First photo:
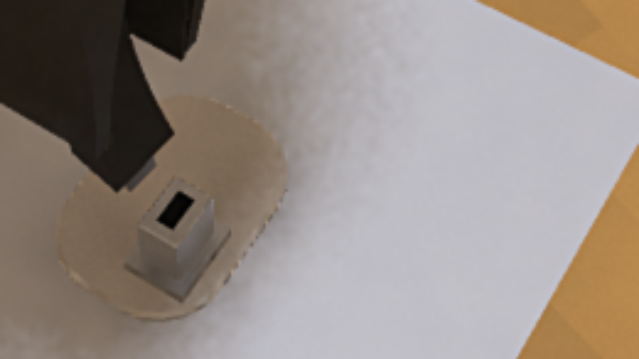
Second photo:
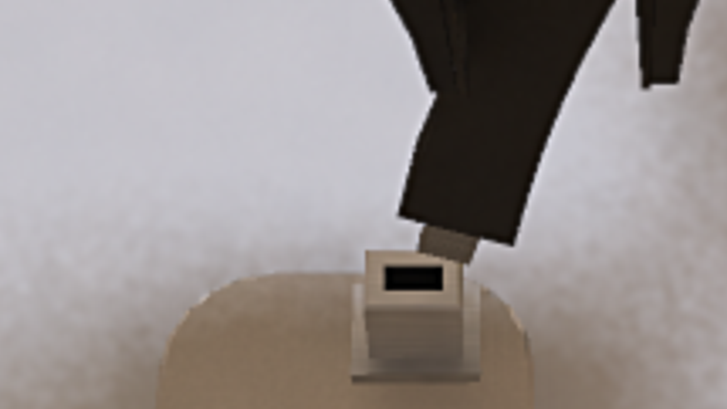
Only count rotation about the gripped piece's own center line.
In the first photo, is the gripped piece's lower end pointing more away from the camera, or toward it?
Away

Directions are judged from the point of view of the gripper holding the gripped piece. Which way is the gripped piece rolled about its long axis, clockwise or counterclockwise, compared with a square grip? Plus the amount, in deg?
11 degrees clockwise
